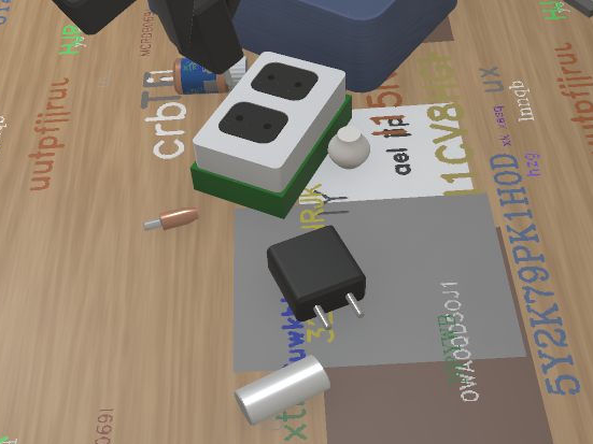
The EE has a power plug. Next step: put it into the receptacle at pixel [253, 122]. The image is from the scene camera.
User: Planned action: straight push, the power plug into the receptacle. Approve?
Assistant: No. Swing the power plug's tail end 11.1° right, pivoting on its bottom. Twist it 22.0° counterclockwise, as seen from its tail end. Move the power plug 16 mm right and 13 mm towards the camera. Then push it straight in.

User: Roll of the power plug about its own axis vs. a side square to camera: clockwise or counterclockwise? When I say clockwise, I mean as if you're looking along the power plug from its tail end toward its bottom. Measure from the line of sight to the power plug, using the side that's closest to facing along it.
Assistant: counterclockwise
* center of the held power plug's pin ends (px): [220, 77]
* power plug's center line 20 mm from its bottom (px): [209, 50]
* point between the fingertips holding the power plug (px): [200, 34]
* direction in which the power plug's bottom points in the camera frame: [0.27, 0.63, 0.73]
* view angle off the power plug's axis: 54.5°
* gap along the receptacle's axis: 26 mm
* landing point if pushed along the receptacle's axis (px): [224, 111]
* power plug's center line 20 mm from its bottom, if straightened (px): [216, 49]
